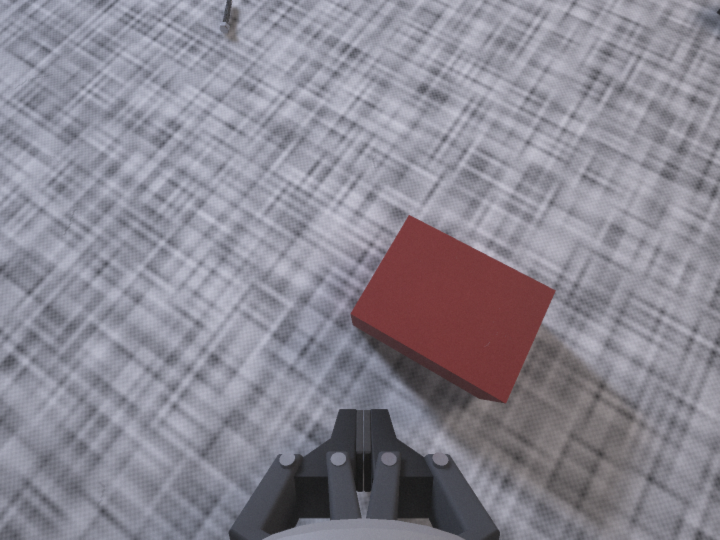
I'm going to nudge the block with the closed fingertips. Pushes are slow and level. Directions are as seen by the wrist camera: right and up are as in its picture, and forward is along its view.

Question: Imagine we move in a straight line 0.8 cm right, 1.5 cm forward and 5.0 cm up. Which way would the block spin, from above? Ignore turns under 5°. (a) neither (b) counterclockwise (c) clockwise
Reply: c
